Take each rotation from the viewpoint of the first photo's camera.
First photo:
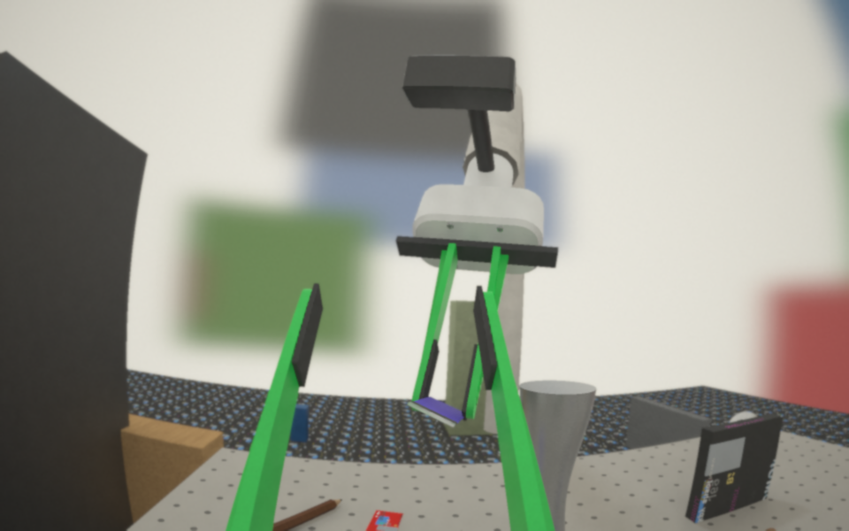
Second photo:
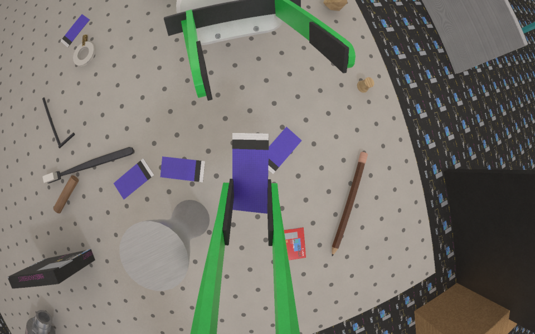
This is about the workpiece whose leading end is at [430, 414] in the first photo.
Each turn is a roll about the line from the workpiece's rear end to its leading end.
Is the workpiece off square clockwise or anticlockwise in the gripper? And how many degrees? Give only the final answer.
Clockwise, 17°
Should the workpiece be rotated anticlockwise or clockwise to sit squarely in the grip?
Anticlockwise
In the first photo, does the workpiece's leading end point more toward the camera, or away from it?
Toward
